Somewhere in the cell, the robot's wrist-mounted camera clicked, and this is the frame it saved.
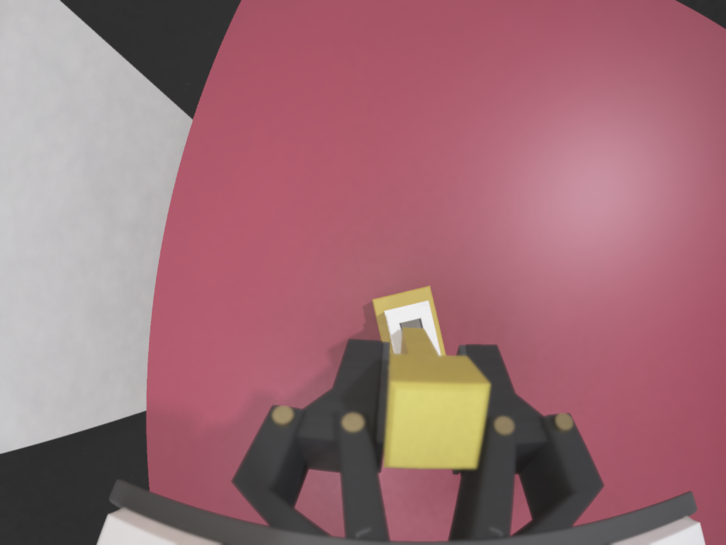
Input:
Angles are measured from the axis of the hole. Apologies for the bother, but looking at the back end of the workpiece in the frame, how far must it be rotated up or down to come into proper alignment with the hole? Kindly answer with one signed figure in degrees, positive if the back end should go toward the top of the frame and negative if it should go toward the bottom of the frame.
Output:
+7.5°
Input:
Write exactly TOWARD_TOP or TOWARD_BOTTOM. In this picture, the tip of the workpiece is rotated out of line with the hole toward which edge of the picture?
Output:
TOWARD_TOP
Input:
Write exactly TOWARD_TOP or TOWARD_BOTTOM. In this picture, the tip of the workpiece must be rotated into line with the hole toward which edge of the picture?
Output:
TOWARD_BOTTOM
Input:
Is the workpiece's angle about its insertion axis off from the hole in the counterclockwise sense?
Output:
No.
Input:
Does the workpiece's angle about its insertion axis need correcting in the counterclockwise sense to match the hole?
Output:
Yes.
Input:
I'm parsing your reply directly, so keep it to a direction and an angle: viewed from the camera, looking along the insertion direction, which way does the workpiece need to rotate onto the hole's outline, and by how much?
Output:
counterclockwise 16.4°
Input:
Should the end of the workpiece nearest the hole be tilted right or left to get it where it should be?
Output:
right
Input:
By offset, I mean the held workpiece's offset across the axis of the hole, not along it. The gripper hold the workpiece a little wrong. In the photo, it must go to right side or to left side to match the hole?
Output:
Right side
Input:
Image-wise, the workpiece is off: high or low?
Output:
Low
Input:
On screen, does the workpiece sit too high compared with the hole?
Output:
No
